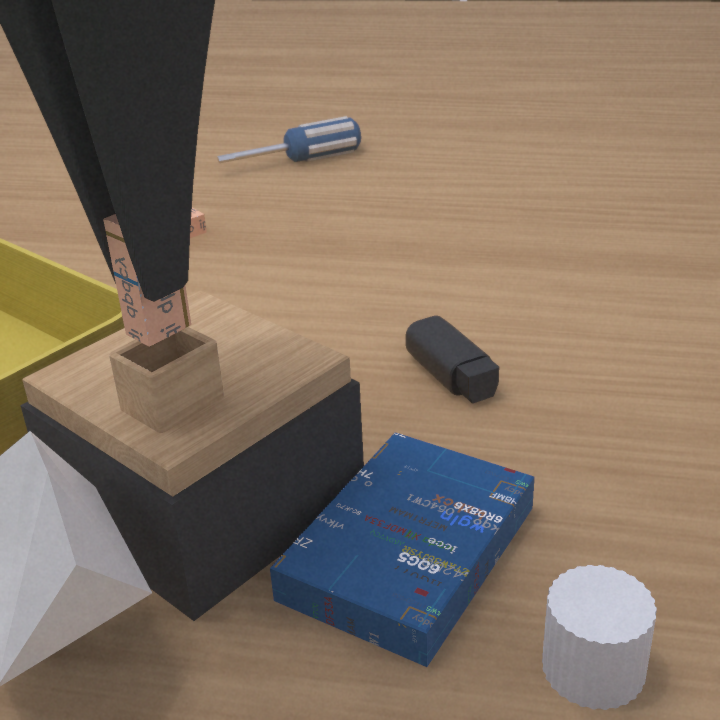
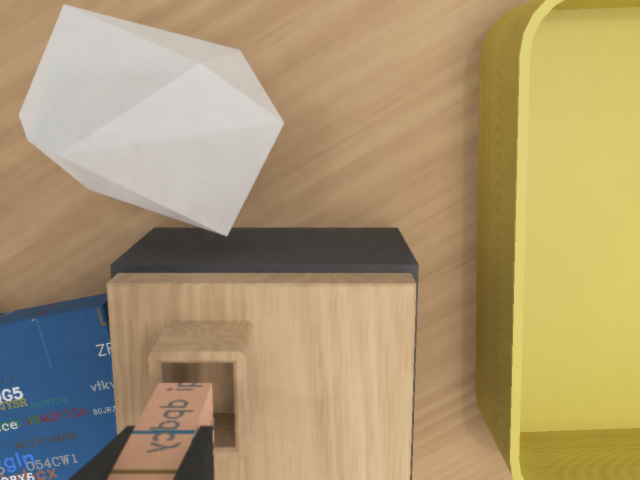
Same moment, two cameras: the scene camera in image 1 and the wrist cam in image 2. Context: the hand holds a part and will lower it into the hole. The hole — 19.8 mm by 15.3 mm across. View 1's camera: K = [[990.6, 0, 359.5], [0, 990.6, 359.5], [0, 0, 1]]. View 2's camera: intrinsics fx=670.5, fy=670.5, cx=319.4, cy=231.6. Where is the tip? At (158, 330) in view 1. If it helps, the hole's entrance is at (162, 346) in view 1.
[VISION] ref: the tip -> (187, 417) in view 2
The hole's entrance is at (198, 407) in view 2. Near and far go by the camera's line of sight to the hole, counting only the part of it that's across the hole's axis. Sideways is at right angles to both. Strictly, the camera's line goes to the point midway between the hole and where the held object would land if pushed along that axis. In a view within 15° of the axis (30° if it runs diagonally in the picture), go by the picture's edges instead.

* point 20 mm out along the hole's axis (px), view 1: (152, 286)
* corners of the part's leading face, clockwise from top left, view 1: (125, 334), (168, 313), (191, 325), (149, 347)
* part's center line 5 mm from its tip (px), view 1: (156, 314)
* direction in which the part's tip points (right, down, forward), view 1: [0.04, 0.84, 0.53]
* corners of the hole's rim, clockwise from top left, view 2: (160, 363), (232, 363), (235, 449), (164, 449)
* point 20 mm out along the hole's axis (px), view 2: (179, 457)
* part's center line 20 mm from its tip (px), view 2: (165, 472)
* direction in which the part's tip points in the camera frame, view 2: [0.00, -0.21, 0.98]
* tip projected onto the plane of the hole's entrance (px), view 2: (192, 402)
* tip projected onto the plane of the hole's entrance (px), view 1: (162, 349)
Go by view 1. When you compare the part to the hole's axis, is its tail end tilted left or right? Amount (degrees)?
0°
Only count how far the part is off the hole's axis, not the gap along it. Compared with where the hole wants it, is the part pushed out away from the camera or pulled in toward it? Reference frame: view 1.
Pulled in
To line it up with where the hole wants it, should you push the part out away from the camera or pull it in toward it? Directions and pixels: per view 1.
Push out
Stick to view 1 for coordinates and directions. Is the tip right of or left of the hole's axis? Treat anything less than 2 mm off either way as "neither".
neither
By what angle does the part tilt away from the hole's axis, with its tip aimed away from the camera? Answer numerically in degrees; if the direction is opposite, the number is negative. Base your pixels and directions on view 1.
0
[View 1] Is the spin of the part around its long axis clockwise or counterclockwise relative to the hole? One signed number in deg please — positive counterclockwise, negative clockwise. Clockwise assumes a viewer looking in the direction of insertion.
0
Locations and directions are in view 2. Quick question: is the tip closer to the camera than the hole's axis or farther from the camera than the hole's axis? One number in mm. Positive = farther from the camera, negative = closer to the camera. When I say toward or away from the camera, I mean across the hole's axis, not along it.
-1
